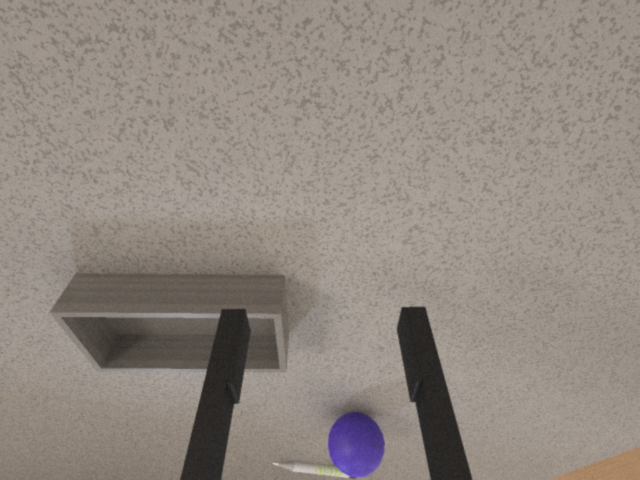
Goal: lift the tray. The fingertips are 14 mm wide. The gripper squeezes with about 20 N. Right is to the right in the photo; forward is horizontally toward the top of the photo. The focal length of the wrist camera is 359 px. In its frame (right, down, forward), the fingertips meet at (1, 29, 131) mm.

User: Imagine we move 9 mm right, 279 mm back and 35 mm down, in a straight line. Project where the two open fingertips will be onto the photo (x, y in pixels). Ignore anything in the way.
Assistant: (301, 461) and (359, 460)

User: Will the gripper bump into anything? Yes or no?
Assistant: Yes
